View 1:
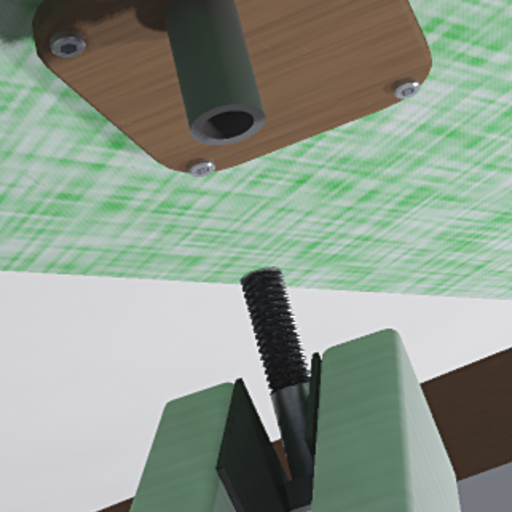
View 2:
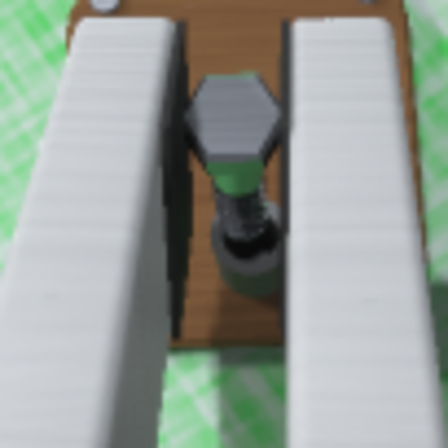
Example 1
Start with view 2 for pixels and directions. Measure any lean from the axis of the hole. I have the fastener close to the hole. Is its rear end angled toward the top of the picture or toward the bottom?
Top
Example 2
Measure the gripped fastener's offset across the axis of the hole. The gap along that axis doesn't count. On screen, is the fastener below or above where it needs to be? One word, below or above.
below
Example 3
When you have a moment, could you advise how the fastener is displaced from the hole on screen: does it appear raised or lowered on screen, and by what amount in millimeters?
Lowered, 2.5 mm
